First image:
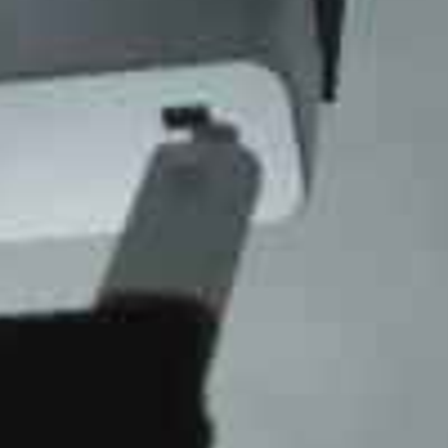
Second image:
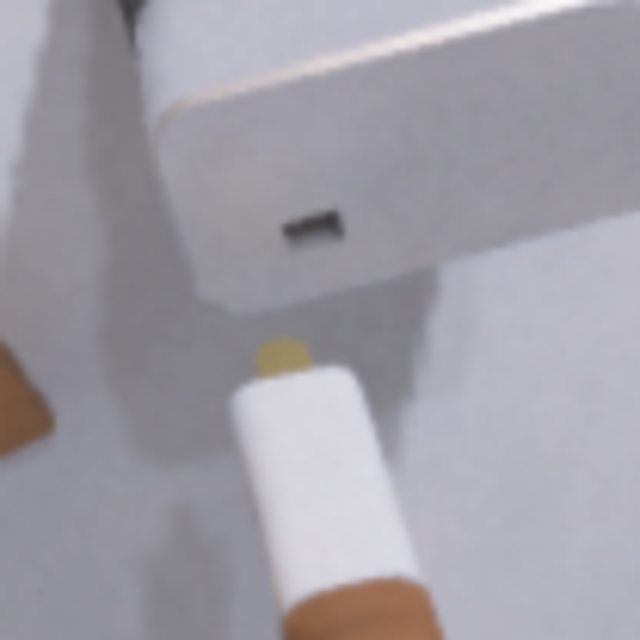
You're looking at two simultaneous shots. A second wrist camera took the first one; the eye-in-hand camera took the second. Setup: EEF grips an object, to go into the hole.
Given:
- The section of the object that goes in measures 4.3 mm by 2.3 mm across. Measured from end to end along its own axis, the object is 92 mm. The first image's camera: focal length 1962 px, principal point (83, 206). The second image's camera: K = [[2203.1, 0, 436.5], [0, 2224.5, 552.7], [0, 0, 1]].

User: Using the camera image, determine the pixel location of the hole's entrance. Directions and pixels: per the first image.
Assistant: (186, 117)

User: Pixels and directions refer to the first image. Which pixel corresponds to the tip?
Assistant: (220, 126)

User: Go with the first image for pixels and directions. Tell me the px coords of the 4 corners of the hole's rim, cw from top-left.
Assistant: (159, 107), (207, 103), (212, 127), (164, 131)

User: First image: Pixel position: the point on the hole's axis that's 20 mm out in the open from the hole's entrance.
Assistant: (161, 238)

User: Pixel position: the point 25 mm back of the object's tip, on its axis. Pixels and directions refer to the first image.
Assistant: (171, 272)

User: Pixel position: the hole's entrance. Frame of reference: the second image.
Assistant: (313, 231)

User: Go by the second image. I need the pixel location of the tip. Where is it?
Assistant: (277, 344)

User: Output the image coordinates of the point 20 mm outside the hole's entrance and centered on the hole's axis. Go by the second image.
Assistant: (343, 361)

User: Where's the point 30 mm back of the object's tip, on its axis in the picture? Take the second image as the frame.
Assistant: (348, 591)

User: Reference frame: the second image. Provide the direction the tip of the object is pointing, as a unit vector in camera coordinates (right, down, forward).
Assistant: [-0.22, -0.65, 0.72]

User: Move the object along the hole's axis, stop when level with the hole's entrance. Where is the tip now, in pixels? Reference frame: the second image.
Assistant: (267, 290)

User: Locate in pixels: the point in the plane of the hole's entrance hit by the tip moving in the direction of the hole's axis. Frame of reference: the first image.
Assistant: (229, 77)

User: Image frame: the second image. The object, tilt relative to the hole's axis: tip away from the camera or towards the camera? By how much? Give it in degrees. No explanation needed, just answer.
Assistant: Towards, 5°

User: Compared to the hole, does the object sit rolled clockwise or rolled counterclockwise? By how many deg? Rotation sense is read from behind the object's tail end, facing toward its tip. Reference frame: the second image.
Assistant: Hard to tell from this view: somewhere between 25° clockwise and 4° counterclockwise. I'd look again from closer, or from another side.

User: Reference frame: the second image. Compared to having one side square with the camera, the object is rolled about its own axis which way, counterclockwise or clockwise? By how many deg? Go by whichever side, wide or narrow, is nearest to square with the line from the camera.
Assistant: Hard to tell from this view: probably between 33° clockwise and 1° clockwise. I'd look again from closer, or from another side.

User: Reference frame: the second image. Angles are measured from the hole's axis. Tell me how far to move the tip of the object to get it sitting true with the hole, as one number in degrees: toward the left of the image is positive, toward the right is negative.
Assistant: -3°

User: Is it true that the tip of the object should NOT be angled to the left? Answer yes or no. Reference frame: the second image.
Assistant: yes

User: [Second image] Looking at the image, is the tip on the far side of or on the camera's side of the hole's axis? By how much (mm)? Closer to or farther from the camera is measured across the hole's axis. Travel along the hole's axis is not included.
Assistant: Far side, 4.6 mm

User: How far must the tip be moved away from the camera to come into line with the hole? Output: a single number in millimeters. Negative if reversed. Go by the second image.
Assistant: -4.6

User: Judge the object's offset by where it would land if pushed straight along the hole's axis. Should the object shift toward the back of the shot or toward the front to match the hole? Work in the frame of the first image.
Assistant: Toward the back

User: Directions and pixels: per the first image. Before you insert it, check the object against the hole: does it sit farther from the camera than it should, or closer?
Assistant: Closer
